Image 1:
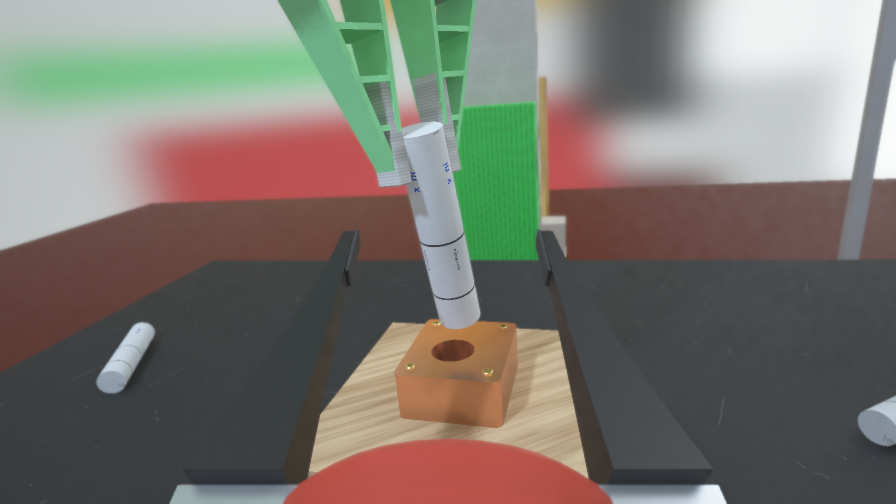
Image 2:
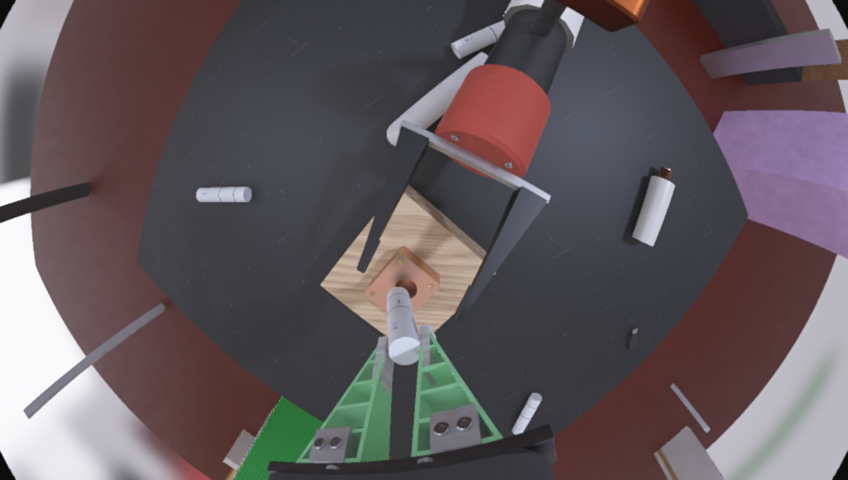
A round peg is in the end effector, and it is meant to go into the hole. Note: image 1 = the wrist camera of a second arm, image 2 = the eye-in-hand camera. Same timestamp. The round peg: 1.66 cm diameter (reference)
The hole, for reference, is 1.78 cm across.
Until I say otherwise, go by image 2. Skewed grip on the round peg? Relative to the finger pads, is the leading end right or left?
Left
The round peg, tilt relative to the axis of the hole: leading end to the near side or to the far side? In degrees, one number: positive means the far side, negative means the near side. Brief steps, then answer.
Leading end at (398, 297)
50 mm back along its center line: (402, 327)
If it were straight, that would be at (387, 335)
The difference has a component of 10.5 px to the near side
At about 1.38 px/mm, that's 10.5 / 1.38 = 7.6 mm
Its tail end leans asin(7.6 / 50) = 9° that way, so its leading end points to the far side
So: 9
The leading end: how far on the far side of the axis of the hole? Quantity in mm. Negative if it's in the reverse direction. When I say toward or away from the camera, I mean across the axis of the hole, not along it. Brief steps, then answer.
Image 2: leading end at (398, 297), hole at (406, 289)
Image 1: leading end at (459, 316), hole at (452, 350)
Let g be the gap along the axis, d the offset away from image 2's camera, and s the offset to the right in image 2
s ≈ -4.3 mm
In image 2 it looks 7.3 mm out along the axis: 0.45 g + 0.9 d + 0.02 s = 7.3
In image 1 it looks 13.2 mm out along the axis: 0.87 g + 0.48 d - 0.08 s = 13.2
Solving: g = 14.2 mm, d = 1.1 mm
So: 1.1
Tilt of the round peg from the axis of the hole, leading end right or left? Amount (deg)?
8° left
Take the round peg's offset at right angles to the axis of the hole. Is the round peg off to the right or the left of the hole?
It's off to the left.
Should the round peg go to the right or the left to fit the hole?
It should go to the right.
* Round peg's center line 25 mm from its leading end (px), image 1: (448, 263)
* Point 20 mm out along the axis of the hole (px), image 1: (449, 305)
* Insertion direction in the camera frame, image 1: [0.08, 0.95, 0.31]
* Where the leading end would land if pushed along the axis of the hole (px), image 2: (400, 289)
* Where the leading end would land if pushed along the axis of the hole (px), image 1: (462, 347)
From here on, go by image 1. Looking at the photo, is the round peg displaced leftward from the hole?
No
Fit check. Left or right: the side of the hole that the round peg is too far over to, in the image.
Right
